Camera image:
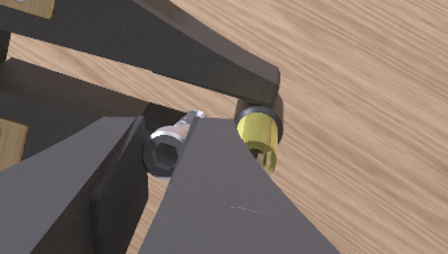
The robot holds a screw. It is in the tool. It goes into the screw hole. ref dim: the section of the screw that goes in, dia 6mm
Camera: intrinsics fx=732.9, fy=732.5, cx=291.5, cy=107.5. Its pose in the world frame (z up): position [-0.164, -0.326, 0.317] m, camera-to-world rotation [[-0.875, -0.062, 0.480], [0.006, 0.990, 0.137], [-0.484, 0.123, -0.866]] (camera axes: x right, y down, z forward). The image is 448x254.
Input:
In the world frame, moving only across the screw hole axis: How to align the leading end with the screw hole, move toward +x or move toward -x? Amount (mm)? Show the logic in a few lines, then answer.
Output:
Move to the right ≈ 15.6 mm, along [-0.83, 0.23, -0.51]
Move away from the viewer ≈ 12.7 mm, along [0.29, 0.96, -0.04]
x: 15.6 × -0.83 + 12.7 × 0.29 = -9.3 mm
Answer: 9.3 mm -x
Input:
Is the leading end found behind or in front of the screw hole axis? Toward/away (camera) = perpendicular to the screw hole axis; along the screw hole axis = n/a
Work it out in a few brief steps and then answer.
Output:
Leading end at (196, 122), screw hole at (253, 160)
Gap along the axis ≈ 15.2 mm
Pushed straight in, it lands at (203, 101)
Its miss has a component of 46.9 px toward the viewer
Scale that way ≈ 3.7 px/mm
Offset = 46.9 / 3.7 = 12.7 mm
Answer: In front
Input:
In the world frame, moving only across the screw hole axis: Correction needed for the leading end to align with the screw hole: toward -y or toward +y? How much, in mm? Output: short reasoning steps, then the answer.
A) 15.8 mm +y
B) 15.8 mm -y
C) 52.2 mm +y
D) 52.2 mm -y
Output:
Move to the right ≈ 15.6 mm, along [-0.83, 0.23, -0.51]
Move away from the viewer ≈ 12.7 mm, along [0.29, 0.96, -0.04]
y: 15.6 × 0.23 + 12.7 × 0.96 = 15.8 mm
Answer: A
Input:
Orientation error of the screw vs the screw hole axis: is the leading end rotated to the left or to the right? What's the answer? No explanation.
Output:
Right
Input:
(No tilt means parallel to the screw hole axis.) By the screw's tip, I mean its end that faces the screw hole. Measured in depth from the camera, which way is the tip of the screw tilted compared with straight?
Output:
Away from the camera
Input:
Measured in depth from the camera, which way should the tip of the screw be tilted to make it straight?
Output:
Toward the camera
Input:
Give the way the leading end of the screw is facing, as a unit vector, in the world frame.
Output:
[0.45, -0.03, -0.89]
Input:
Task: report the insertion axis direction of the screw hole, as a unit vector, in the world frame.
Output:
[0.48, -0.19, -0.86]
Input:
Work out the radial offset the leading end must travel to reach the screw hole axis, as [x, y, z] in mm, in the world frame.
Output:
[-9.2, 15.7, -8.5]
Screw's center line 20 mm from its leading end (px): (179, 140)
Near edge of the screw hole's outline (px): (256, 149)
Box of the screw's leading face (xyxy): [183, 109, 208, 134]
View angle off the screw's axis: 14 degrees
